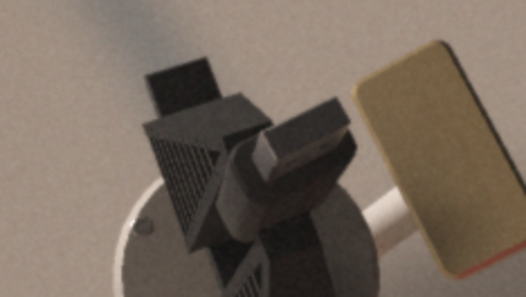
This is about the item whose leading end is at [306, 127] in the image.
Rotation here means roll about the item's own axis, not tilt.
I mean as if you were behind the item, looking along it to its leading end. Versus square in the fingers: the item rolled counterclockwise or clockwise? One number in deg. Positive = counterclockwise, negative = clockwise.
-8
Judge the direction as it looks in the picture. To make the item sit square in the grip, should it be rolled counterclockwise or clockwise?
clockwise
